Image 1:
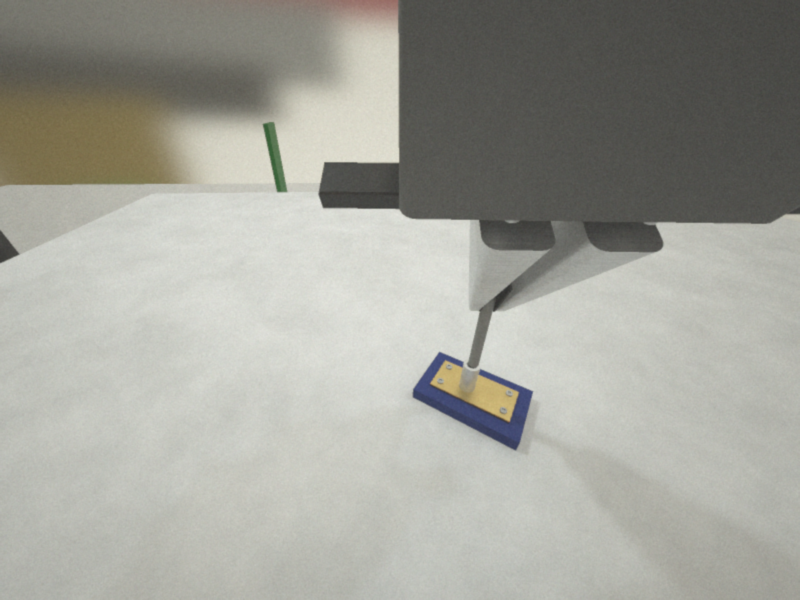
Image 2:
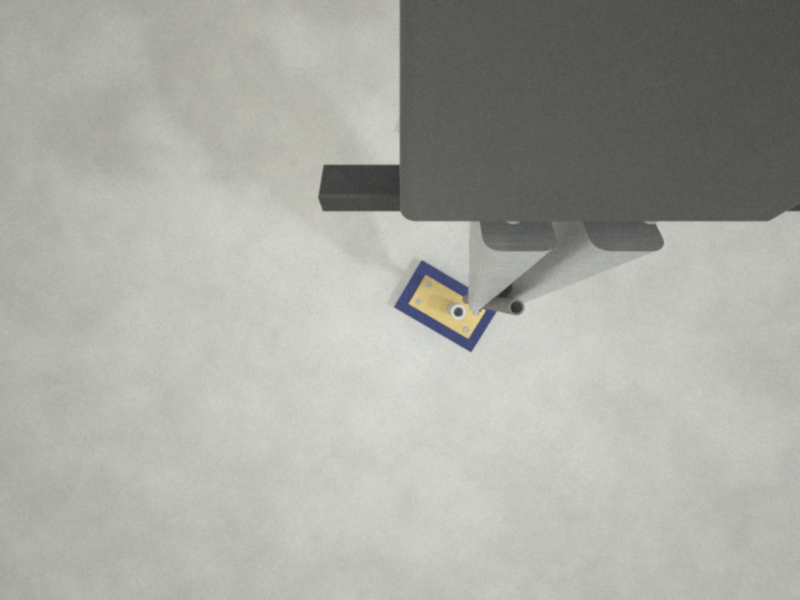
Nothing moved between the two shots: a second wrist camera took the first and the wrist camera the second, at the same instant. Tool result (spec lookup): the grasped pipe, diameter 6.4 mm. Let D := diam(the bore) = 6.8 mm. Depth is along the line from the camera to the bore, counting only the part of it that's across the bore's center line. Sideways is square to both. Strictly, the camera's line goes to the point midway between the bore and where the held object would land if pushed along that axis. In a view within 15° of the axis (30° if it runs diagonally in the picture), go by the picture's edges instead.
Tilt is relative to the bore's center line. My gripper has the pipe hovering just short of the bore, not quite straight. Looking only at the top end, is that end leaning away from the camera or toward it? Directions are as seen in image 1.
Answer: Toward the camera.
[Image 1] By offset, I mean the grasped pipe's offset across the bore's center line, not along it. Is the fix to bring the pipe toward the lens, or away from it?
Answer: Away from the lens, 10.6 mm.
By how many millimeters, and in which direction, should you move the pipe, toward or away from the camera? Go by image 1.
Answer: 10.6 mm away from the camera
